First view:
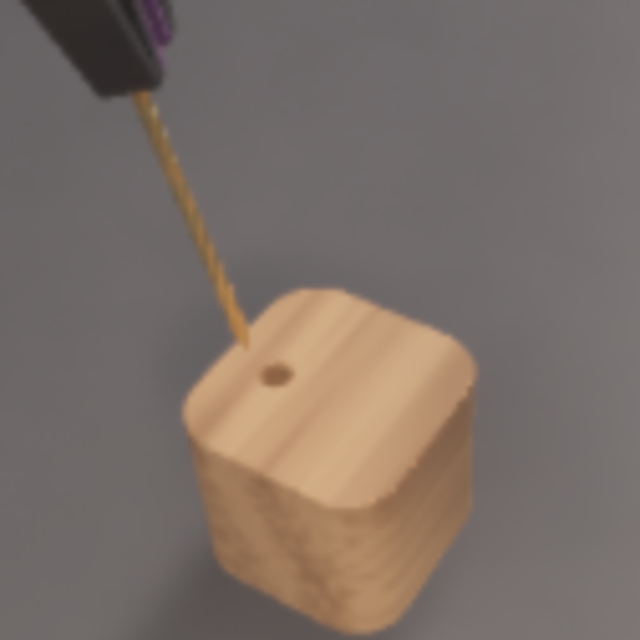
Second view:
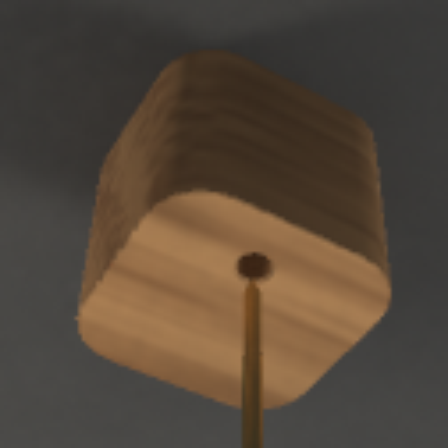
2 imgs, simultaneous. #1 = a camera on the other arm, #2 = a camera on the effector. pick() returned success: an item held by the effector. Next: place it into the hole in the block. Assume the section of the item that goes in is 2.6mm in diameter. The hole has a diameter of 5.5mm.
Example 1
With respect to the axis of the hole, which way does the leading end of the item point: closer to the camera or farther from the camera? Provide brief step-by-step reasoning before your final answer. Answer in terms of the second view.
If it were straight, the item would be seen about 44° from end-on
It's seen about 34° from end-on
Its rear end leans 44 - 34 = 10° closer to the camera, so its leading end points farther from the camera
=> farther
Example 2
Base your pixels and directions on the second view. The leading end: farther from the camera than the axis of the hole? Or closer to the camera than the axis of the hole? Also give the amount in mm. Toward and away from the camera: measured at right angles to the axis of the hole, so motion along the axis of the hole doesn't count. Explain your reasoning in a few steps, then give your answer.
The second view: leading end at (252, 279), hole at (254, 268)
The first view: leading end at (248, 348), hole at (275, 373)
Let g be the gap along the axis, d the offset away from the second view's camera, and s the offset to the right in the second view
s ≈ -0.2 mm
In the second view it looks 1.7 mm out along the axis: 0.69 g + 0.72 d = 1.7
In the first view it looks -4.0 mm across the axis (right is positive): 0.98 d + 0.18 s = -4.0
Solving: g = 6.7 mm, d = -4.0 mm
=> closer, 4.0 mm
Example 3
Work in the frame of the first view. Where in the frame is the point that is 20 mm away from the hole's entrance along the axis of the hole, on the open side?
(264, 291)
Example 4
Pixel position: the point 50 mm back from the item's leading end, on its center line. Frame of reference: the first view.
(147, 112)
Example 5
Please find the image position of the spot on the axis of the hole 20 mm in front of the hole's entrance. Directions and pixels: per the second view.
(252, 368)
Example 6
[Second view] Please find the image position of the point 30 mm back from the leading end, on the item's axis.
(252, 416)
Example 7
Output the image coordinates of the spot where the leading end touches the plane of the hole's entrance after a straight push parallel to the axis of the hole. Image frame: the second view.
(252, 248)
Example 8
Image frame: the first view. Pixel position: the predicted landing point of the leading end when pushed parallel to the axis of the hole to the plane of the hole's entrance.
(252, 374)
